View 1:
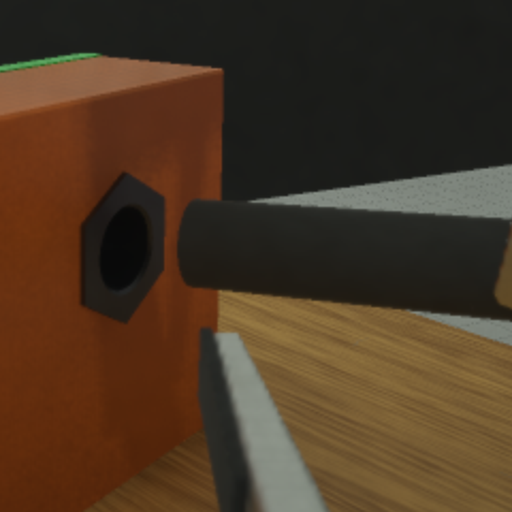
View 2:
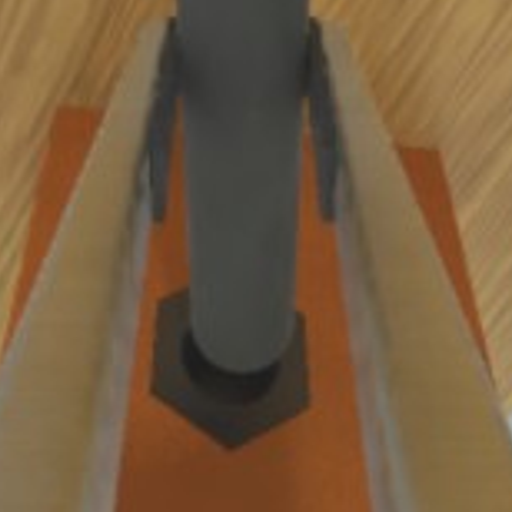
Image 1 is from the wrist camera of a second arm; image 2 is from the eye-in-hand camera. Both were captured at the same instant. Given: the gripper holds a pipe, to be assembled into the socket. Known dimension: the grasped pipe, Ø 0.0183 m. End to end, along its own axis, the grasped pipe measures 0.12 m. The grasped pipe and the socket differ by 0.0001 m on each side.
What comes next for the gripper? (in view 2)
Swing the pipe's rear end 8° right and 6° away from the camera, pivoting on its tip. Shift the pipe 5 mm away from the camera. Then slide it straight in.
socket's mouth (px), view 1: (127, 249)
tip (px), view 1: (194, 242)
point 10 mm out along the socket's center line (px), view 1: (165, 258)
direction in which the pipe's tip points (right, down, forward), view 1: [-0.88, 0.00, 0.48]
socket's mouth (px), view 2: (231, 350)
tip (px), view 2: (242, 318)
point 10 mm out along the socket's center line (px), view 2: (240, 317)
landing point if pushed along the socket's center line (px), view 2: (227, 374)
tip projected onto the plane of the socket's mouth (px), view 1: (129, 228)
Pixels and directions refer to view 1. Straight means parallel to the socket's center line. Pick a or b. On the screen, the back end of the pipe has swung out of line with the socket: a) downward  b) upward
b
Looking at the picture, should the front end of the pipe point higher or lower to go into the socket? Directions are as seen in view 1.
higher
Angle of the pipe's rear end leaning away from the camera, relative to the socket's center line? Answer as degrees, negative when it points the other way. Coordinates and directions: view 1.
8
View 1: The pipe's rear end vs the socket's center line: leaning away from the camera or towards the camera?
away
